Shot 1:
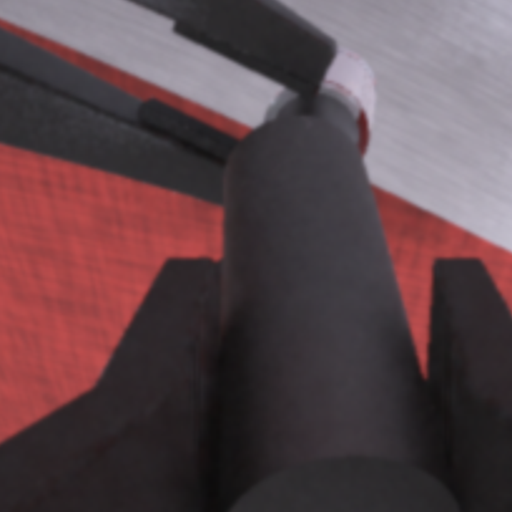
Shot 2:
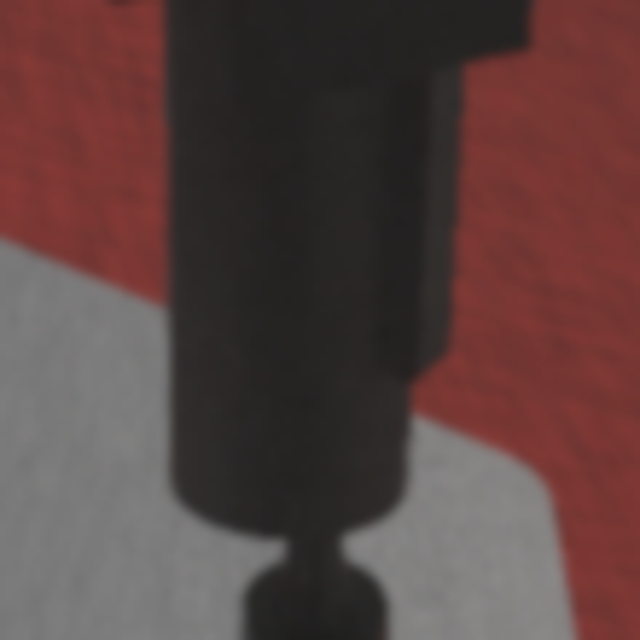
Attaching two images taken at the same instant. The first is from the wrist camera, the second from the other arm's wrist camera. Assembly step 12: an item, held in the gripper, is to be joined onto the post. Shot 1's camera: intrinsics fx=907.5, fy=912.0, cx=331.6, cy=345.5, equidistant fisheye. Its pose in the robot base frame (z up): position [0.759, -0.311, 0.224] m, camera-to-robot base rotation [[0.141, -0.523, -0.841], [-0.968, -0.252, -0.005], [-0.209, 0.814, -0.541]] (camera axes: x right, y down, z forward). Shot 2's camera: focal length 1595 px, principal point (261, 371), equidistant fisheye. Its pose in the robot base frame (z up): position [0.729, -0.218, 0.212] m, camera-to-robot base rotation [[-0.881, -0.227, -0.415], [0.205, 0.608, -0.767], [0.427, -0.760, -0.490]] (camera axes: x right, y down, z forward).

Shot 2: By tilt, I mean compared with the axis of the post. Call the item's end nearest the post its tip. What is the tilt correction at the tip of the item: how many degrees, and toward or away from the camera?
11.6° away from the camera
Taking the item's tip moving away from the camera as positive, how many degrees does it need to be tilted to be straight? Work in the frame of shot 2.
11.6°
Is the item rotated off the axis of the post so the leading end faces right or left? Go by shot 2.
Left
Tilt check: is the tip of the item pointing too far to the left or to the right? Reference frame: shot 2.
left
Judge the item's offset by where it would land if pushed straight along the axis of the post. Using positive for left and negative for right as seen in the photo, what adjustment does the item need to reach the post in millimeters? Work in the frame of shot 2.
-1.7 mm
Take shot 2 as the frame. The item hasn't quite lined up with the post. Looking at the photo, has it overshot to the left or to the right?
It has overshot to the left.
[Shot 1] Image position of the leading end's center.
(295, 180)
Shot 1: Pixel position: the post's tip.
(299, 181)
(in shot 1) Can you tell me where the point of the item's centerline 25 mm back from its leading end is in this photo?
(309, 292)
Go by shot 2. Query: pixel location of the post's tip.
(313, 525)
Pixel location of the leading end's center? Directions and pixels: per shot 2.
(289, 483)
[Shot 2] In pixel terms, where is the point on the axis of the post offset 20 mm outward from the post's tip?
(310, 305)
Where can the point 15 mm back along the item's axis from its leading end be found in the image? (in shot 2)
(292, 292)
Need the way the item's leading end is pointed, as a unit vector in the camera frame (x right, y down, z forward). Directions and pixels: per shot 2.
[-0.01, 0.91, 0.41]
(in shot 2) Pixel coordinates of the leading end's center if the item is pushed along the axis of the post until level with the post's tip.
(290, 532)
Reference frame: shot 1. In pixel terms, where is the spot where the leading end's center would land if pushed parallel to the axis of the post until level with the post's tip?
(299, 167)
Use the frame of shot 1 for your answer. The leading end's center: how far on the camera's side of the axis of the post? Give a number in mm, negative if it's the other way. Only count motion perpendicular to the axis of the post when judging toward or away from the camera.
1.8
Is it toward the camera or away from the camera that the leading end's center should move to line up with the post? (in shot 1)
Away
